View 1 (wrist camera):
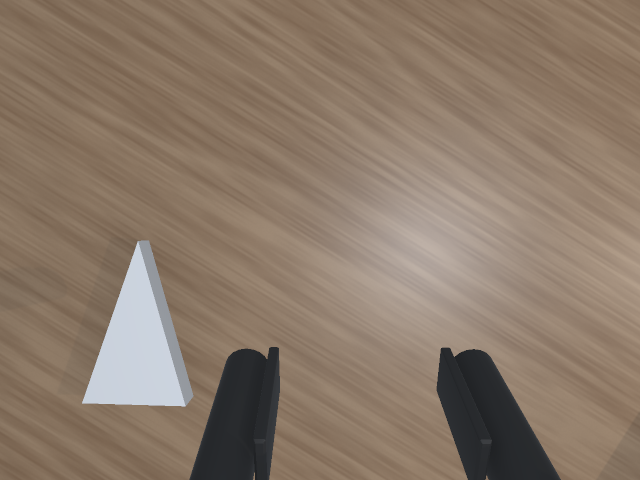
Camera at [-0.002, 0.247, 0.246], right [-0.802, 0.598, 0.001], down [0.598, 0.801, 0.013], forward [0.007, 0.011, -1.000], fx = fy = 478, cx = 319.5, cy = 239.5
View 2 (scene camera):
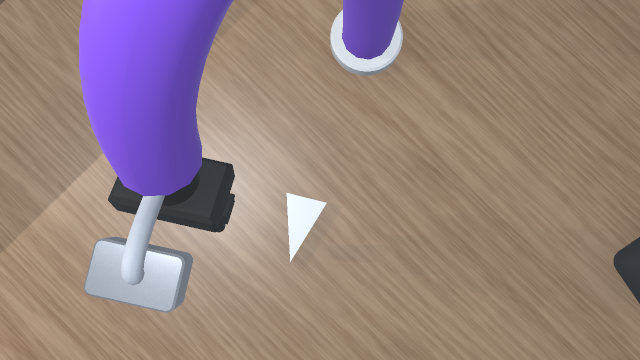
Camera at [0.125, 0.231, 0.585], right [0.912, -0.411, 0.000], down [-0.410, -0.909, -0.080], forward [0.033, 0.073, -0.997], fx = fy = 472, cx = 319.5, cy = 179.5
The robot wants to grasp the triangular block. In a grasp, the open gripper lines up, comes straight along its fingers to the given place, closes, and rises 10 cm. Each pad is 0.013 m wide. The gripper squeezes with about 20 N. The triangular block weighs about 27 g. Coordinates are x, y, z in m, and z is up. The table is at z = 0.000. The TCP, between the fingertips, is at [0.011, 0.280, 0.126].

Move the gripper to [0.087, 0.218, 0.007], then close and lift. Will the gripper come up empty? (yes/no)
no
